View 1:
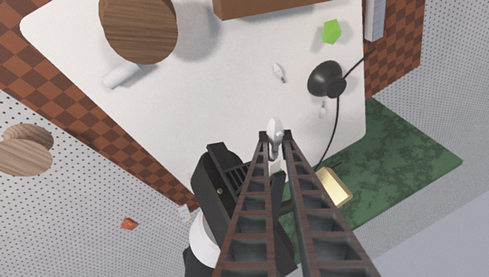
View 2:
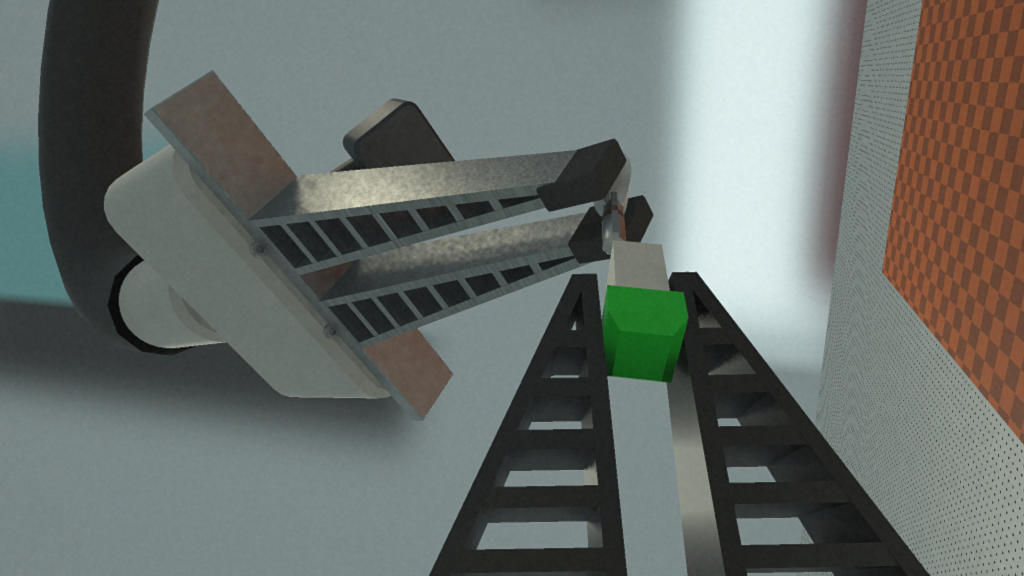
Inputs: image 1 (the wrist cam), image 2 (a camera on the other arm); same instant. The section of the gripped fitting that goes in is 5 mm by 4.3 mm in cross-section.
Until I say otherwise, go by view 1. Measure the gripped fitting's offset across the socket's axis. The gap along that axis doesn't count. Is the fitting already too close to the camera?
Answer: Yes

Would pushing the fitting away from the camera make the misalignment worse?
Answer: No

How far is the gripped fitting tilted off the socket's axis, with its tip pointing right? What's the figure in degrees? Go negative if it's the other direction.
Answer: -1

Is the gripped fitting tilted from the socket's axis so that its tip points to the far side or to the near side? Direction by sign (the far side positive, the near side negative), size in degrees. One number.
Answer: -1

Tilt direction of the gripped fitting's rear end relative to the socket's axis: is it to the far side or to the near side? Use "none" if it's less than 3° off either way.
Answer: none
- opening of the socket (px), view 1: [271, 158]
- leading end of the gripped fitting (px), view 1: [274, 157]
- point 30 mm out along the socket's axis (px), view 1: [271, 133]
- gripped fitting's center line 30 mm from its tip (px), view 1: [275, 129]
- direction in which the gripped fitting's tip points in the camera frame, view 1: [0.08, 0.60, 0.80]
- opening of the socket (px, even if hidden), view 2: [633, 265]
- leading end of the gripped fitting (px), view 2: [614, 246]
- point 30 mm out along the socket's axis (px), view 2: [626, 189]
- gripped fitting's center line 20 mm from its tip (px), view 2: [612, 194]
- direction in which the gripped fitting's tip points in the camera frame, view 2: [-0.11, 0.59, -0.80]
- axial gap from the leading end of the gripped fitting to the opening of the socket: 6.2 mm
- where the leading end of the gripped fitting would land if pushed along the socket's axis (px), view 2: [615, 264]
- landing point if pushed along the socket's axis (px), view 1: [274, 161]
